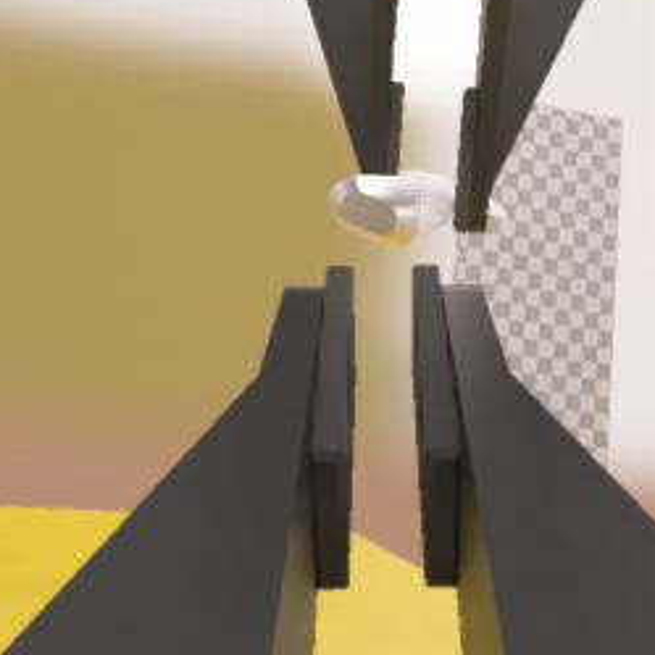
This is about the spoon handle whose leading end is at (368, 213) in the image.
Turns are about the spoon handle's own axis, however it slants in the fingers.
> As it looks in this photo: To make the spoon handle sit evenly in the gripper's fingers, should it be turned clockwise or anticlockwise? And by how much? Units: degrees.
19° anticlockwise
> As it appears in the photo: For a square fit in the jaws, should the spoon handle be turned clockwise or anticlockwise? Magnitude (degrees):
19° anticlockwise
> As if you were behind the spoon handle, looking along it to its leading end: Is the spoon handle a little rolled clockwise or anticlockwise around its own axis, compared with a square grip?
Anticlockwise
